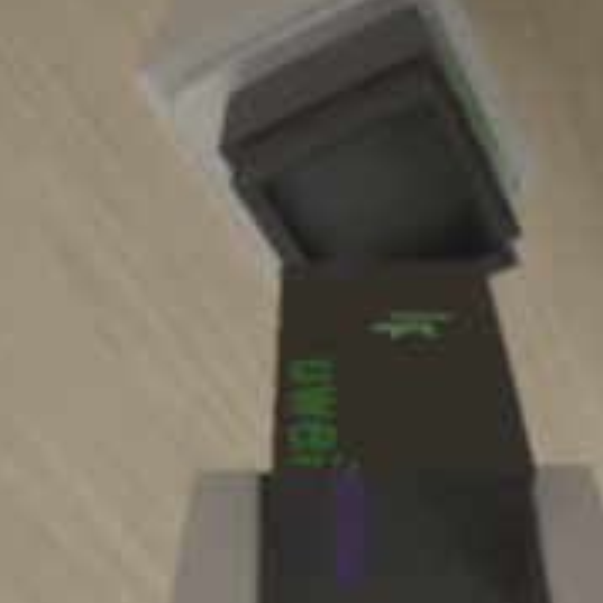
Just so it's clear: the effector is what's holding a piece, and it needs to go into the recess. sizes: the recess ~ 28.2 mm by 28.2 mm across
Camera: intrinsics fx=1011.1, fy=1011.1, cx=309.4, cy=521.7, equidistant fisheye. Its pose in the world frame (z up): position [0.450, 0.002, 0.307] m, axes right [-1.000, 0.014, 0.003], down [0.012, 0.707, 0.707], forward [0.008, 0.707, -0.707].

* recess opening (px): (380, 225)
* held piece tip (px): (381, 344)
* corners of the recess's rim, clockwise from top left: (258, 192), (423, 115), (495, 258), (341, 324)
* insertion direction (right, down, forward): [0.00, -0.71, 0.71]
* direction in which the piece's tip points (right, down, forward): [0.00, -0.71, 0.70]
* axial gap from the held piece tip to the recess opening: 40 mm
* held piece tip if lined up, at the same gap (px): (398, 372)
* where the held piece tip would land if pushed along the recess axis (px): (365, 200)
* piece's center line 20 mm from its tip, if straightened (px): (391, 449)

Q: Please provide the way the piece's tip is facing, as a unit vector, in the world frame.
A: [-0.01, 0.00, -1.00]

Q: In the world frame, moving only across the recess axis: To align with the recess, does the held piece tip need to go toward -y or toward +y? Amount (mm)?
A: +y, 4 mm

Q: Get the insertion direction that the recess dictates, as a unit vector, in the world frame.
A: [0.00, 0.00, -1.00]

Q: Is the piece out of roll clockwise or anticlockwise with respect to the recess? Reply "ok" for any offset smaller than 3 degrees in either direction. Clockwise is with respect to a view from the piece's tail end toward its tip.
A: clockwise

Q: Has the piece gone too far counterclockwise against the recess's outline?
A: No

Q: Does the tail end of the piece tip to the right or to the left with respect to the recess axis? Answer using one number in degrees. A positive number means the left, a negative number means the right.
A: 0

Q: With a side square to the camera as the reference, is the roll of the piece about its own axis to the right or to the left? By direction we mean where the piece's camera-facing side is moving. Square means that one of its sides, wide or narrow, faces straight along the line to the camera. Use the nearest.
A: right

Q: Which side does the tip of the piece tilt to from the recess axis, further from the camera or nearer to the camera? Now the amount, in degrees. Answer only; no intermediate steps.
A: 0 degrees

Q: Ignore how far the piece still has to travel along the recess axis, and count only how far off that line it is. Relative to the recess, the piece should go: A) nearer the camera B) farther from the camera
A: B

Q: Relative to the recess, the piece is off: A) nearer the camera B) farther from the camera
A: A
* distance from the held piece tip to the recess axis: 5 mm
